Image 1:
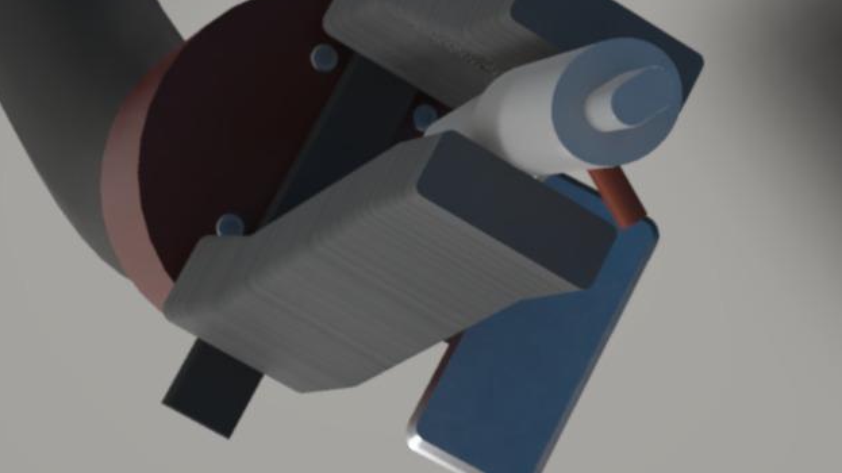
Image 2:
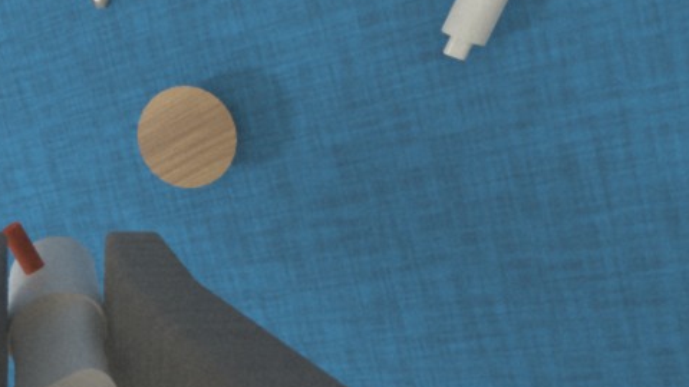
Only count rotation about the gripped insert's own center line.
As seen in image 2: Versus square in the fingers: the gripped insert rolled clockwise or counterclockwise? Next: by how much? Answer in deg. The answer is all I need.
counterclockwise, 30°

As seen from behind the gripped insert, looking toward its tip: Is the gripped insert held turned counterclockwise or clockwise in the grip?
counterclockwise

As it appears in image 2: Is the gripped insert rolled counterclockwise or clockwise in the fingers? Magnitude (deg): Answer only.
counterclockwise, 30°
